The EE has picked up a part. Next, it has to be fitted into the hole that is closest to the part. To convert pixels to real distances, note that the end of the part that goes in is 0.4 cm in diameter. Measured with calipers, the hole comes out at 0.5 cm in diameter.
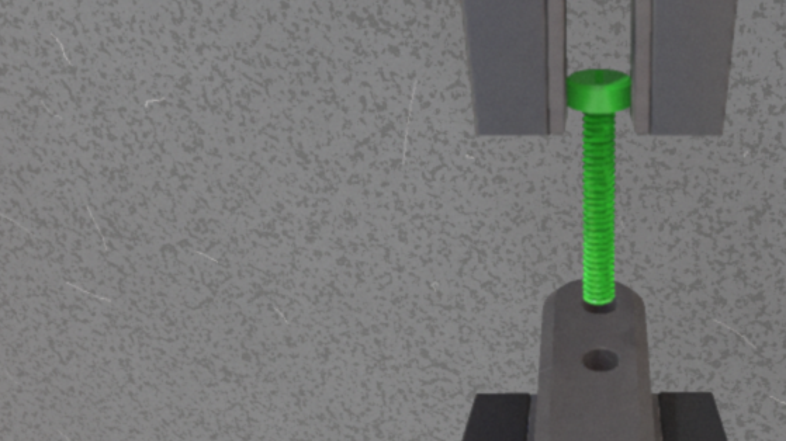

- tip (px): [598, 297]
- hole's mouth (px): [600, 358]
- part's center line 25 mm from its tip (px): [599, 102]
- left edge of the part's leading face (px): [583, 297]
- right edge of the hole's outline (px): [619, 358]
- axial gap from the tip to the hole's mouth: 9.6 mm
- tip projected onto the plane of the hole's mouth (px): [598, 357]

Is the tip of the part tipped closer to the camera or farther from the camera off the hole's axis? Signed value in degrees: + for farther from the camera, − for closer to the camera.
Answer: -6
